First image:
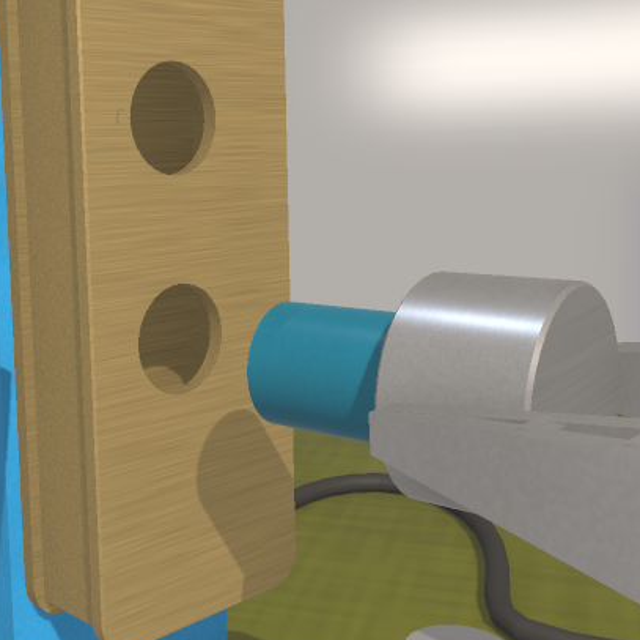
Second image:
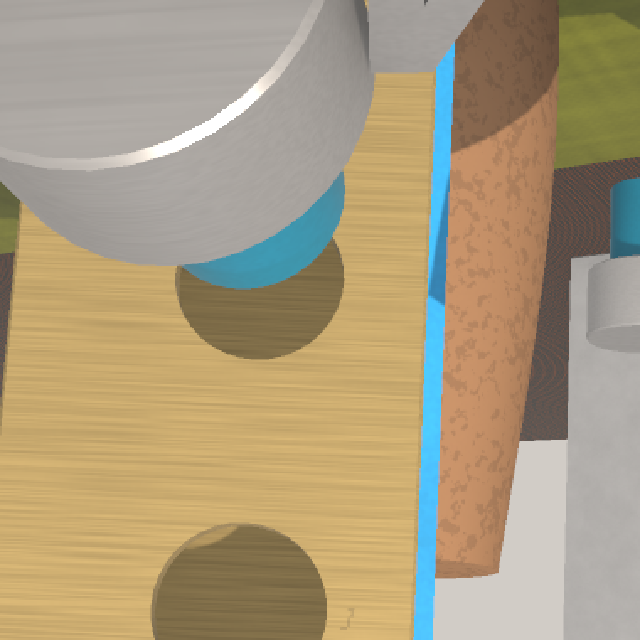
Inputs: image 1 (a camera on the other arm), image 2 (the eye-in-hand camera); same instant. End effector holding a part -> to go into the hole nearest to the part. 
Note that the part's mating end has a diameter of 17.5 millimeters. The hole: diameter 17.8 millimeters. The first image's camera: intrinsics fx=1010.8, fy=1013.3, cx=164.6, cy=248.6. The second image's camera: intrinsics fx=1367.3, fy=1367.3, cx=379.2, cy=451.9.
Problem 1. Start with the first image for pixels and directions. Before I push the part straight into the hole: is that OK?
Not yet. Tilt the part's rear end 7 degrees to the near side, pivoting on its tip. Shift the part 0.7 mm toward the top of the picture and 0.8 mm to the far side. Then guide it straight in.
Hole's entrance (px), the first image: (181, 339)
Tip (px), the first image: (284, 362)
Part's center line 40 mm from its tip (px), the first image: (568, 405)
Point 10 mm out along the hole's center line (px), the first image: (225, 346)
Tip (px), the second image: (248, 194)
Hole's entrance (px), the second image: (259, 277)
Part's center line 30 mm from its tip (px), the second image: (151, 30)
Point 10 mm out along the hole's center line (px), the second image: (250, 246)
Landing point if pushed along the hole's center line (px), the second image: (268, 274)
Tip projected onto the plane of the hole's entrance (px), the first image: (177, 342)
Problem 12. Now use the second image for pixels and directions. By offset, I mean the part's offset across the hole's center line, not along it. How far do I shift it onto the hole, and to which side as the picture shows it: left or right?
1.0 mm to the left
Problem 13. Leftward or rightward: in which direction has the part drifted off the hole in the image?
Rightward
